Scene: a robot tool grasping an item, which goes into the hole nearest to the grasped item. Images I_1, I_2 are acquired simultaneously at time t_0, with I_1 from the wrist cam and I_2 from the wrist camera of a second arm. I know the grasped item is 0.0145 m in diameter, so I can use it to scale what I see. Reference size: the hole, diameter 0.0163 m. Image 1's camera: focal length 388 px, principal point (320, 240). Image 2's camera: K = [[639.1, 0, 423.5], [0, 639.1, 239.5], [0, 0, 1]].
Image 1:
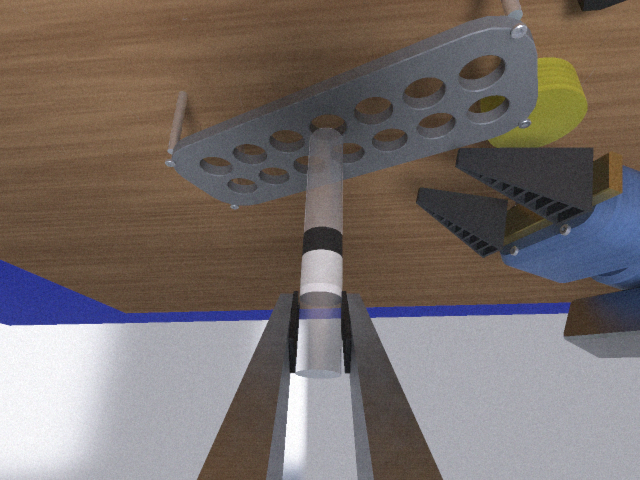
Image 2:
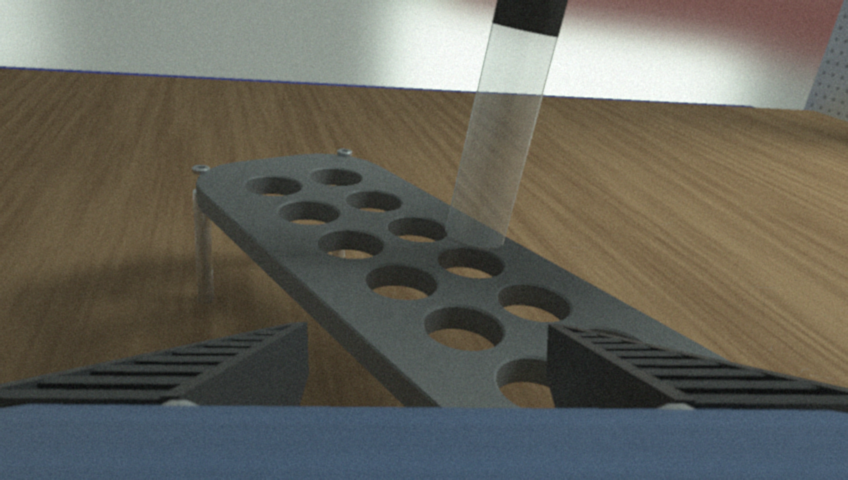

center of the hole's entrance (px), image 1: (328, 128)
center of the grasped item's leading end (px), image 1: (326, 138)
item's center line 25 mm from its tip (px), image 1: (324, 184)
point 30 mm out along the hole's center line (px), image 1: (328, 186)
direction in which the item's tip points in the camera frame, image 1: [0.03, -0.87, 0.49]
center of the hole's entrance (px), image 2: (470, 261)
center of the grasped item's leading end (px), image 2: (473, 238)
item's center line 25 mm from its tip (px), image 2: (498, 139)
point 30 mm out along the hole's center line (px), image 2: (489, 143)
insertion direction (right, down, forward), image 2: [-0.11, 0.90, 0.42]
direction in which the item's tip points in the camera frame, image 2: [-0.19, 0.91, 0.37]
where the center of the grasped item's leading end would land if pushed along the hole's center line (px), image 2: (470, 259)
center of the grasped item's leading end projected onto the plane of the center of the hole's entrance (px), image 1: (326, 128)

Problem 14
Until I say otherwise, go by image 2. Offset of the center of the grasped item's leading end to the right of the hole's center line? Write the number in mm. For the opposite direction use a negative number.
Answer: -0.2

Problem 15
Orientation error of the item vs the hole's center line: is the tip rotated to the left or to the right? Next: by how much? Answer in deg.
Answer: left, 4°

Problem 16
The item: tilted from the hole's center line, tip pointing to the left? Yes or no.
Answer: yes

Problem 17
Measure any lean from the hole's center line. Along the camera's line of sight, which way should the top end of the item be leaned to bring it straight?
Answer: Toward the camera

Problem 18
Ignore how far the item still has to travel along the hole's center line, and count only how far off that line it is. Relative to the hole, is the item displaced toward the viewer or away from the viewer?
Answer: Away from the viewer

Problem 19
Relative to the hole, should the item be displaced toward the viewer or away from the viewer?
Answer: Toward the viewer

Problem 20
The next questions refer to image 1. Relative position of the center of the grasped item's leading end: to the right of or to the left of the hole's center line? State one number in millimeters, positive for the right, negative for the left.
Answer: -0.7

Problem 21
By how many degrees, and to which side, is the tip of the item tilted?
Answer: 2° to the right
